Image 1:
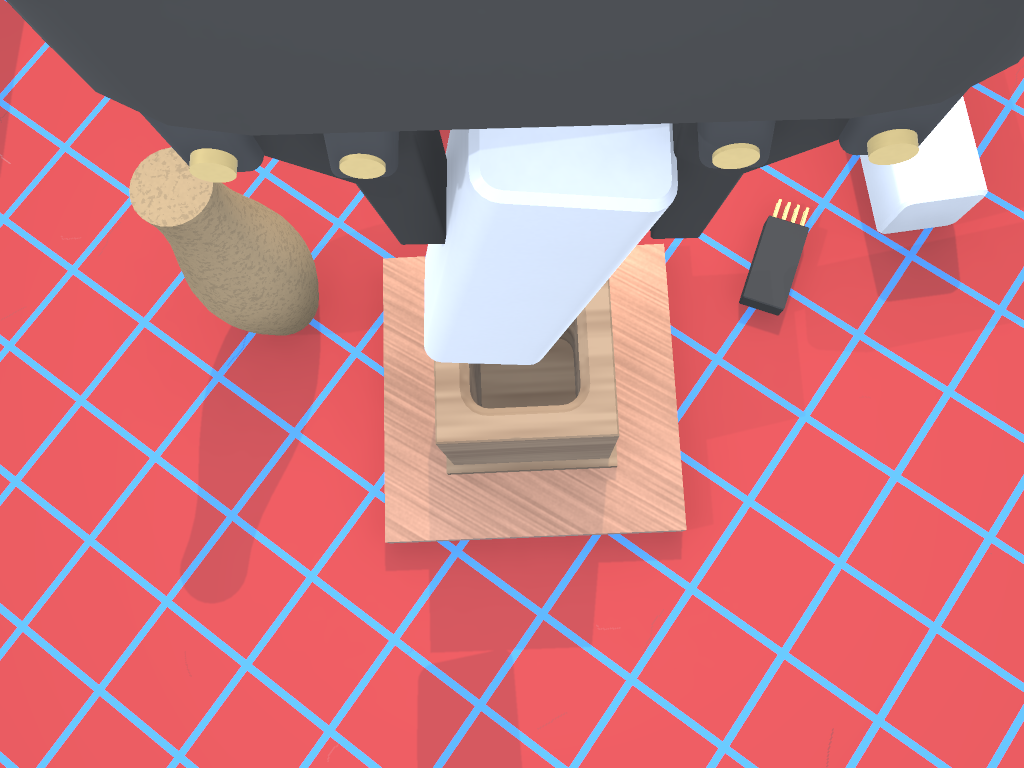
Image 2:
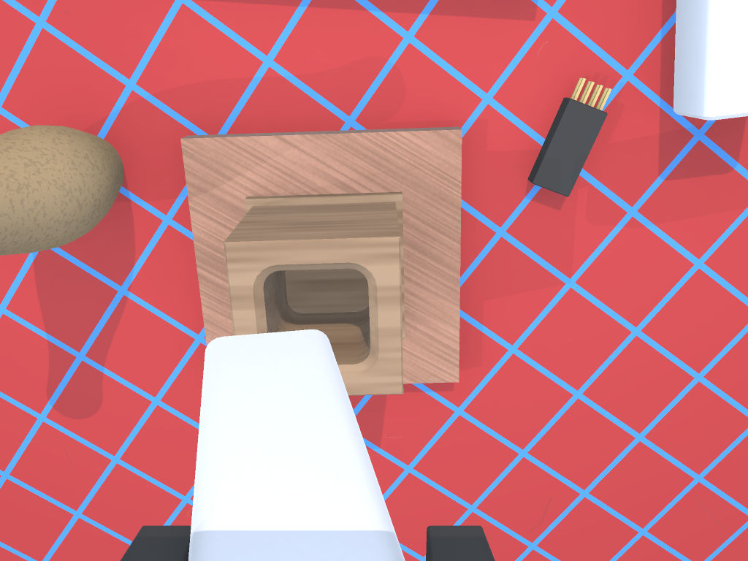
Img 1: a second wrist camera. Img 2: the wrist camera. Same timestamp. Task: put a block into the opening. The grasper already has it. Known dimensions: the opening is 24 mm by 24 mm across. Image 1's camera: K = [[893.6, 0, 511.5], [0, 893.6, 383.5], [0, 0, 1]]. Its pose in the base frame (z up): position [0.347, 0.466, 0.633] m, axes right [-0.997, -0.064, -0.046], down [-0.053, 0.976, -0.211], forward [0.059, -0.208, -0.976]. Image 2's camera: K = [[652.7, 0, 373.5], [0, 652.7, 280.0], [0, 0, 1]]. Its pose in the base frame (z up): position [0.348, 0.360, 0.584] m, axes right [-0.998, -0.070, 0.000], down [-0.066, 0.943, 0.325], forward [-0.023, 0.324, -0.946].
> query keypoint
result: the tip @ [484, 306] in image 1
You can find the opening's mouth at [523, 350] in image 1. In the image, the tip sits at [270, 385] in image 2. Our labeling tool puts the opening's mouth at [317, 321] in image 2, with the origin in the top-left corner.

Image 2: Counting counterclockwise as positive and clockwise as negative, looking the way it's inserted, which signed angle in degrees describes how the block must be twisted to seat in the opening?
2°

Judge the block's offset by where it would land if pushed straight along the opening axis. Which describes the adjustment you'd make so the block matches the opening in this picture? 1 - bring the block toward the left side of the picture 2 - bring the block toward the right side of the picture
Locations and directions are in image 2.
2

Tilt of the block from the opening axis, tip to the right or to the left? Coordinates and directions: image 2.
left

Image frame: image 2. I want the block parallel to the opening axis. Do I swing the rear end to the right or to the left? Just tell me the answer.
left
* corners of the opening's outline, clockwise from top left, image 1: [466, 300], [575, 294], [581, 402], [469, 407]
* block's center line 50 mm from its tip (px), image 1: [535, 193]
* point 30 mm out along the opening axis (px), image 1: [517, 310]
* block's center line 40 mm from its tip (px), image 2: [288, 534]
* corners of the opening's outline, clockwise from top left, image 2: [260, 273], [367, 270], [371, 367], [269, 370]
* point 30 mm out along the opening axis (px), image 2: [303, 384]
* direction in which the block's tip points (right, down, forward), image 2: [-0.20, -0.32, 0.92]
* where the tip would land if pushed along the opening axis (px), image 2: [291, 320]
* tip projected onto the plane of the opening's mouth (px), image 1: [495, 349]
